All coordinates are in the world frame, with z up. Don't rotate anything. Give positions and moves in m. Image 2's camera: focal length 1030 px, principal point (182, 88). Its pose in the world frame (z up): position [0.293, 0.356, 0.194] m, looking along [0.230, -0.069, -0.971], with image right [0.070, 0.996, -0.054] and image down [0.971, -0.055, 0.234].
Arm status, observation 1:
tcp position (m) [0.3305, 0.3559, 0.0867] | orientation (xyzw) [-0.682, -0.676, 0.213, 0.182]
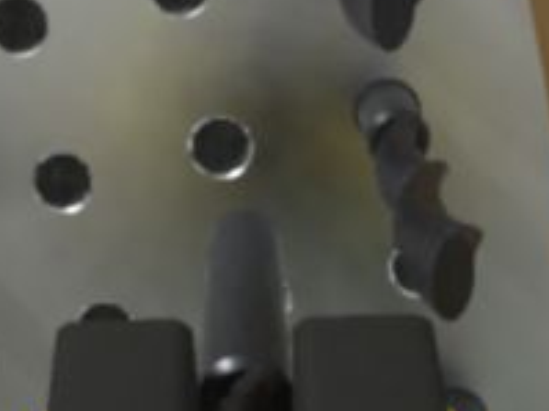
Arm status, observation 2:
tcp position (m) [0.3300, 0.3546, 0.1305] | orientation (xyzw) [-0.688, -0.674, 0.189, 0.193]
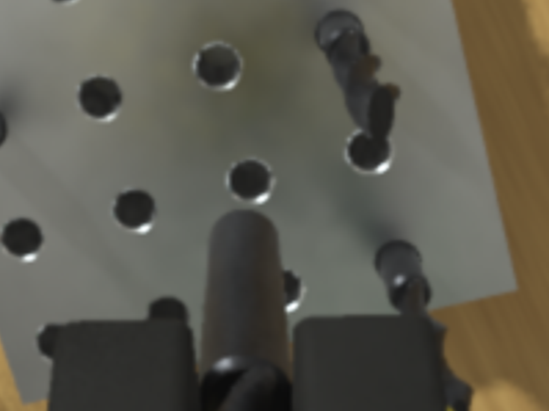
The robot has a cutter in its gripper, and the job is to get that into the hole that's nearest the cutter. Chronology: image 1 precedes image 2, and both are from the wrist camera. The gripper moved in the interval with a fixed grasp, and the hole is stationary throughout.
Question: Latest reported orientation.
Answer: [-0.688, -0.674, 0.189, 0.193]
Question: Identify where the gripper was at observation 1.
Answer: [0.3305, 0.3559, 0.0867]
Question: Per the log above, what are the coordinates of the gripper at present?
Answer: [0.3300, 0.3546, 0.1305]
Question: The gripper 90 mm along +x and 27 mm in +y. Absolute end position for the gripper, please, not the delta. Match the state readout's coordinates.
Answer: [0.4200, 0.3816, 0.1305]
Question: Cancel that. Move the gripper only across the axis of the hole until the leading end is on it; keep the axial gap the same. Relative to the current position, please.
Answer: [-0.0017, -0.0038, 0.0000]
